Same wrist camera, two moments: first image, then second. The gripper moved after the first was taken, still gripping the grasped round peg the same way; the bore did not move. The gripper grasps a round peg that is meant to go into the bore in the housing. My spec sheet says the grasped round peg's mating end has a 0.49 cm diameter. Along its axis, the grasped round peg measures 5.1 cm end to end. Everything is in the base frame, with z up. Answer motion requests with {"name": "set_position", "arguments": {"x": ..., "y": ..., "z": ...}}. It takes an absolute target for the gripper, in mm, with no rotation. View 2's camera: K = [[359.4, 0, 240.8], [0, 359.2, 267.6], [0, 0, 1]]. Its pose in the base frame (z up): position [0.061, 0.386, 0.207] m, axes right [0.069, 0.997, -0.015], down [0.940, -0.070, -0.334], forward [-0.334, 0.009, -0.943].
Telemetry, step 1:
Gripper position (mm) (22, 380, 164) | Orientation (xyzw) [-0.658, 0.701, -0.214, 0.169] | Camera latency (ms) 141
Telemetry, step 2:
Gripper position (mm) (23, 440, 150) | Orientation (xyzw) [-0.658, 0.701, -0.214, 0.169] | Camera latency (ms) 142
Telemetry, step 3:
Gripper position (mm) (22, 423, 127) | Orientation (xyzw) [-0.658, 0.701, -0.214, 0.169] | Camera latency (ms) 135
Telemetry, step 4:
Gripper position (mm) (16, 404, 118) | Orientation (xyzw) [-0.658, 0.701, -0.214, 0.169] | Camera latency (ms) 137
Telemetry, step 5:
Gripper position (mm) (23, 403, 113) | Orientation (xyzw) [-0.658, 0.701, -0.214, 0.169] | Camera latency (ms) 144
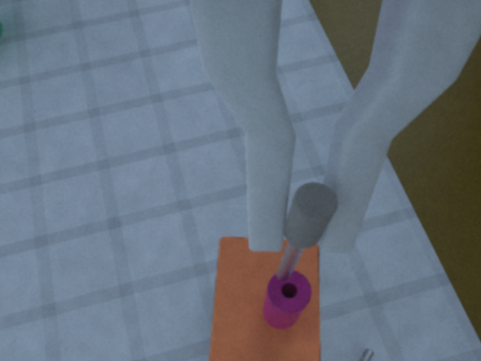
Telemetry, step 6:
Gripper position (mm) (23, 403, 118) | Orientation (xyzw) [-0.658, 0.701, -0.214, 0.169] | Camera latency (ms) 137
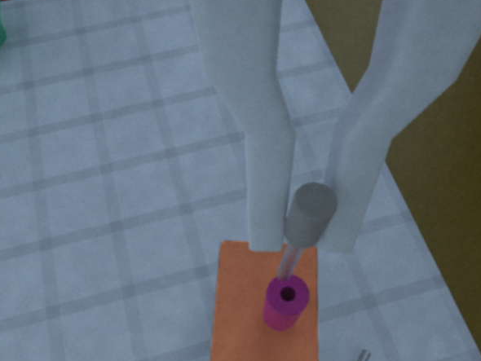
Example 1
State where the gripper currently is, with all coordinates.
(23, 403, 118)
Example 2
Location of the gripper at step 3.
(22, 423, 127)
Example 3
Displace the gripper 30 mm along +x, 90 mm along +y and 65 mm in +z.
{"name": "set_position", "arguments": {"x": 53, "y": 493, "z": 183}}
